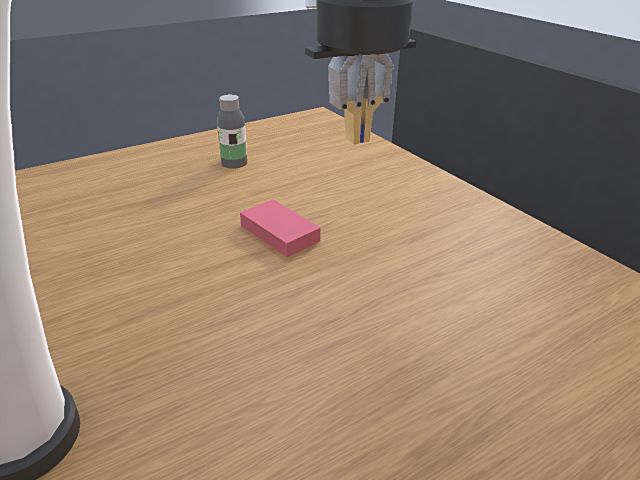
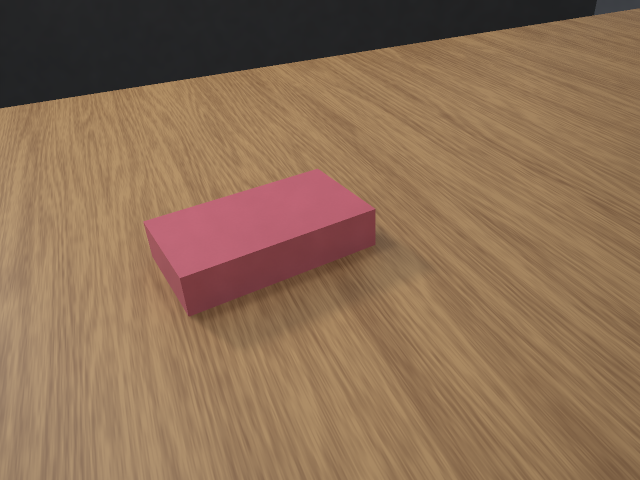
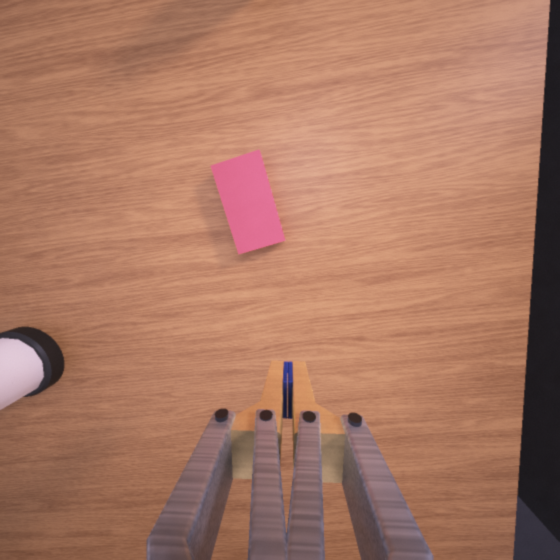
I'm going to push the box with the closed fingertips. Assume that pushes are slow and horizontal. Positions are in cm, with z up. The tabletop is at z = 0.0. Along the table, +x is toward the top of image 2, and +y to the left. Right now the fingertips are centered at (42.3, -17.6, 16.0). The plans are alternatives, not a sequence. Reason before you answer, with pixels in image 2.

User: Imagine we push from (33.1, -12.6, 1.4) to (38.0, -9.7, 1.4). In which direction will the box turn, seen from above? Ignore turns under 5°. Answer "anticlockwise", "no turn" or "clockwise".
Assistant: Center of mass: (261, 233)
Path: (355, 251) to (293, 199)
Looking along the push, its line passes 2.5 cm right of the center of mass.
Pushing on the right turns it counterclockwise.
Answer: anticlockwise

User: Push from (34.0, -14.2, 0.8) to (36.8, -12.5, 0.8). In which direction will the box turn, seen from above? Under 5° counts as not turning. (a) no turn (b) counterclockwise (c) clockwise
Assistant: Center of mass: (261, 233)
Path: (390, 250) to (349, 219)
Looking along the push, its line passes 4.3 cm right of the center of mass.
Pushing on the right turns it counterclockwise.
Answer: b

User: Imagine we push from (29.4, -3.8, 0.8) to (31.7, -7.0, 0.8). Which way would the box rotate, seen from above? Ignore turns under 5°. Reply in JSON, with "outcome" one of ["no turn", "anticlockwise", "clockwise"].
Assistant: Center of mass: (261, 233)
Path: (132, 327) to (225, 287)
Looking along the push, its line passes 2.4 cm right of the center of mass.
Pushing on the right turns it counterclockwise.
Answer: {"outcome": "anticlockwise"}
